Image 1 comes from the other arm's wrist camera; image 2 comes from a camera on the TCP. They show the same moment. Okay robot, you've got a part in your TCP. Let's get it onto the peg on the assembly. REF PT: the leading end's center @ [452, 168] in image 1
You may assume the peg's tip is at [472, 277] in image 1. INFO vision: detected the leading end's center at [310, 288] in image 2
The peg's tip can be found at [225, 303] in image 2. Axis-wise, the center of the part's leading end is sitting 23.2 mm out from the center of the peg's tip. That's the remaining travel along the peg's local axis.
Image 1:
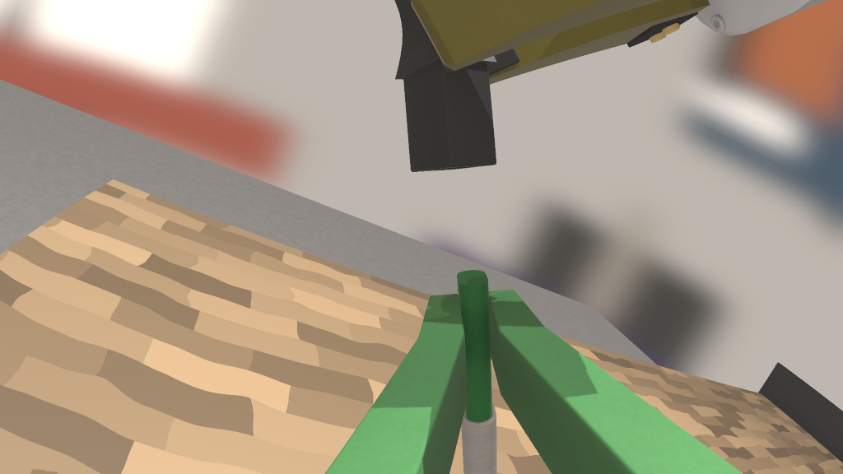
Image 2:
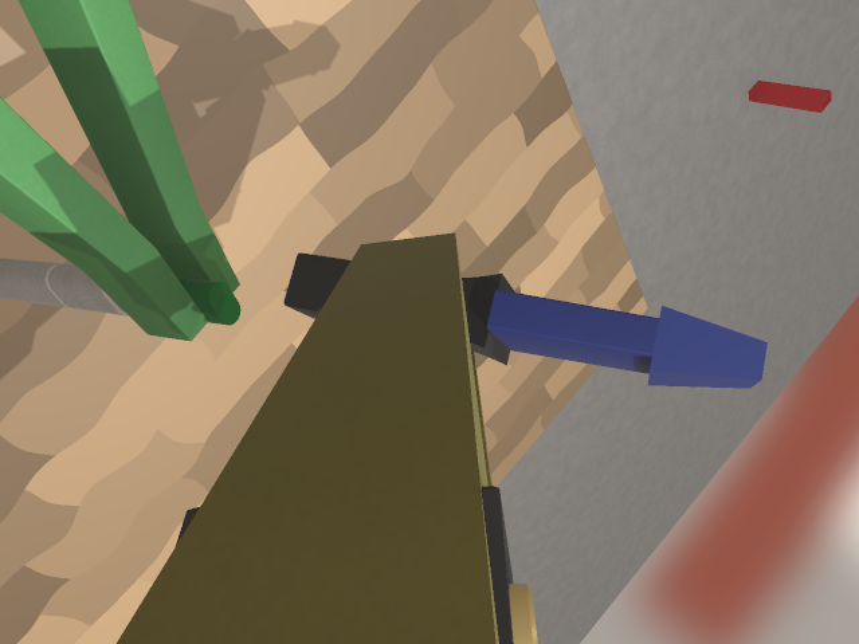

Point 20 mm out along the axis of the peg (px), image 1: [466, 181]
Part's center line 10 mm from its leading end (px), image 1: [447, 116]
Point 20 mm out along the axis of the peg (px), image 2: [298, 312]
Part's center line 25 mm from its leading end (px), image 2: [425, 308]
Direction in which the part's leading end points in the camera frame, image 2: [-0.91, -0.17, 0.37]
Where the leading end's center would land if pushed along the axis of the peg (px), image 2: [223, 281]
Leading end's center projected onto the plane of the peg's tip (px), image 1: [460, 284]
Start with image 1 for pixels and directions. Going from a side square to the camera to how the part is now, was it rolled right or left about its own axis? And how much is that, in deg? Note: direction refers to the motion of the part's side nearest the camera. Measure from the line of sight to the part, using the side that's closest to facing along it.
34 degrees right
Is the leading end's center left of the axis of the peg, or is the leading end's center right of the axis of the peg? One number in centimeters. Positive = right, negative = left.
-0.3
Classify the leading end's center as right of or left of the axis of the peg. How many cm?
0.3 cm left
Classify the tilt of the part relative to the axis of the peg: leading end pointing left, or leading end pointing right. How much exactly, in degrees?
0 degrees
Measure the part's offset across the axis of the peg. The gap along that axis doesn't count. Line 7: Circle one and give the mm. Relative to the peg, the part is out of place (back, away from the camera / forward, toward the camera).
Forward, toward the camera, 4 mm
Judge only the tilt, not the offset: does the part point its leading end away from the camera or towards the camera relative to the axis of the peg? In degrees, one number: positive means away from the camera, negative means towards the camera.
-6
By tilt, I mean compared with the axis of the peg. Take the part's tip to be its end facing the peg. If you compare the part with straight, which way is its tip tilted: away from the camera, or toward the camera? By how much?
Toward the camera, 6 degrees
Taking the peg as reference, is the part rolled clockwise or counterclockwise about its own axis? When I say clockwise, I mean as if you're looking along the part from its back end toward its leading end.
Counterclockwise
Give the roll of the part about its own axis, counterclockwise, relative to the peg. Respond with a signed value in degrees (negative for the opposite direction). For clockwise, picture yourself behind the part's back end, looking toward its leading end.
31
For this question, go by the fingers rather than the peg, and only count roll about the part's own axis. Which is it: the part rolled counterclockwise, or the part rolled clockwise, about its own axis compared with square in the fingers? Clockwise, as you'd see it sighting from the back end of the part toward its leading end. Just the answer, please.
Counterclockwise
